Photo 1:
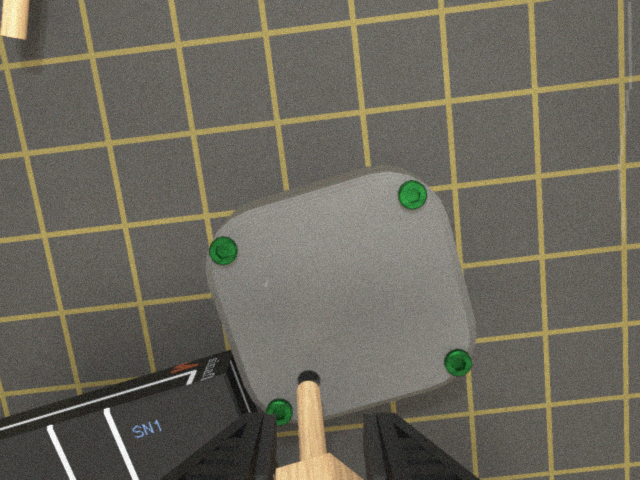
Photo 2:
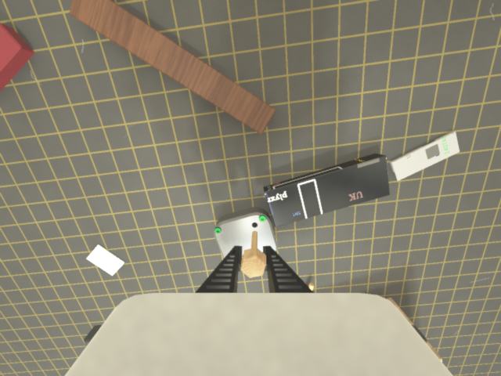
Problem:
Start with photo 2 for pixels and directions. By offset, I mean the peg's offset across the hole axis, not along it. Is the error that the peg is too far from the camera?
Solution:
Yes
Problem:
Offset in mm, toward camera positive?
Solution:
-2 mm
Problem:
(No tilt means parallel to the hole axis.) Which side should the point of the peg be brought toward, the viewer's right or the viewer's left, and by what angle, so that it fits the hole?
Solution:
The viewer's left, 3°
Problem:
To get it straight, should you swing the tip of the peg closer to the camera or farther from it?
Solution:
closer
